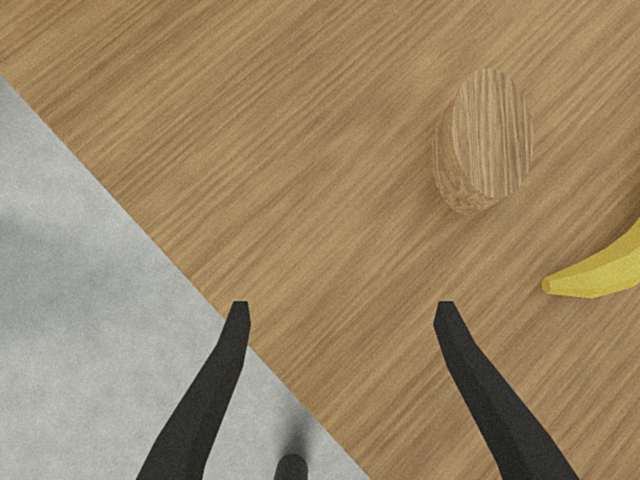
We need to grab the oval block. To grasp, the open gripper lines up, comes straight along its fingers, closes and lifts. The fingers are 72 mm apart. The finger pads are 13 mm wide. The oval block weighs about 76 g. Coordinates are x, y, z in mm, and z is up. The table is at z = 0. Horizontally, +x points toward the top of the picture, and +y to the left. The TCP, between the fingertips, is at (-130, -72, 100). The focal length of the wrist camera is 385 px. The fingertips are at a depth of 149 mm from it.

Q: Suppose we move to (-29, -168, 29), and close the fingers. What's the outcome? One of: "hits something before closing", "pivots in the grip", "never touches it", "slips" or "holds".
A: holds

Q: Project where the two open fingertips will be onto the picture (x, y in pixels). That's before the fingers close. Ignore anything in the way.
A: (430, 144) and (546, 144)

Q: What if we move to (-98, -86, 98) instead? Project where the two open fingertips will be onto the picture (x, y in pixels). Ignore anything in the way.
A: (286, 232) and (462, 232)

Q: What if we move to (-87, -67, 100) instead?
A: (240, 205) and (418, 206)

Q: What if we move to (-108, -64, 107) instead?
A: (226, 253) and (415, 253)

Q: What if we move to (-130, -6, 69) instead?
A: (119, 312) and (273, 312)
